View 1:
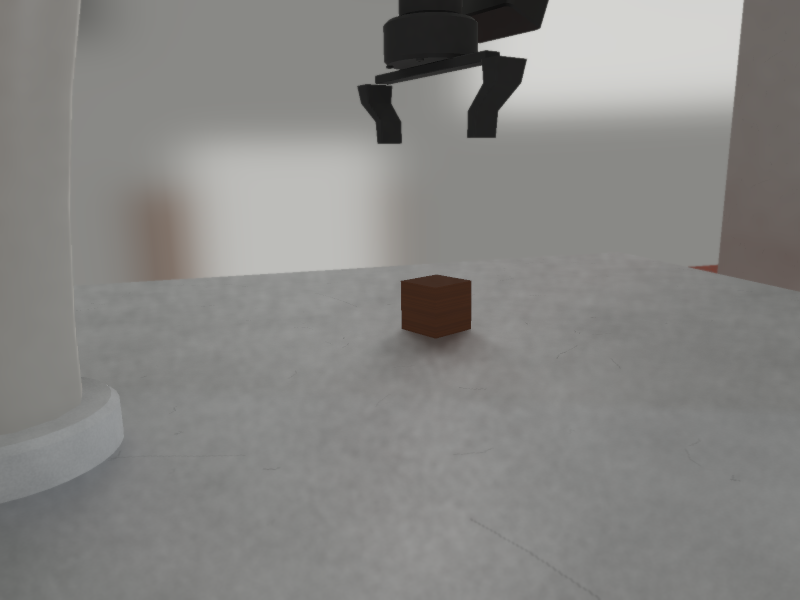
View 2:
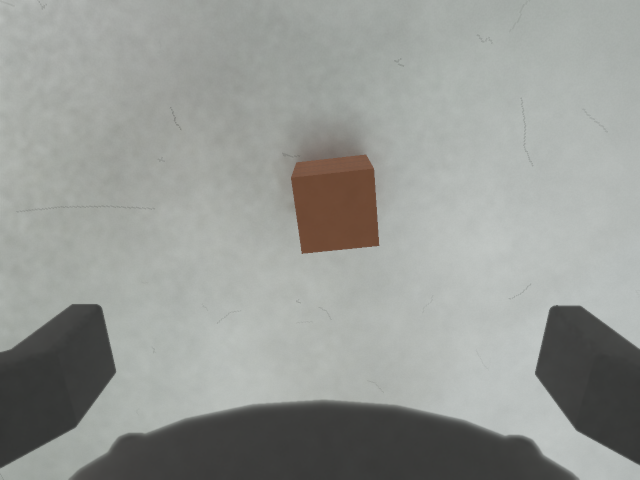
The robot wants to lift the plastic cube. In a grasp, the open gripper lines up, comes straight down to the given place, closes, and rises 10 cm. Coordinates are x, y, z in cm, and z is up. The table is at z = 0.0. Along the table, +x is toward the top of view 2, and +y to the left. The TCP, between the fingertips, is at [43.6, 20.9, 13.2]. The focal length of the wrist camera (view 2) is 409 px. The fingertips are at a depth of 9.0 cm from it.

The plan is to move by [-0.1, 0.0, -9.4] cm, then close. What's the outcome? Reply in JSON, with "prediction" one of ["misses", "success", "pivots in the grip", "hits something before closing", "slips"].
{"prediction": "misses"}

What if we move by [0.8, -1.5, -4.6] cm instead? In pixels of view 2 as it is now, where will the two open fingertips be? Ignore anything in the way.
[222, 235] and [520, 235]

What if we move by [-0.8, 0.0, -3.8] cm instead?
[173, 290] and [476, 291]

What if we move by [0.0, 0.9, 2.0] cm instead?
[1, 409] and [549, 412]

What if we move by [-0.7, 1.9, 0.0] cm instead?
[31, 364] and [450, 366]
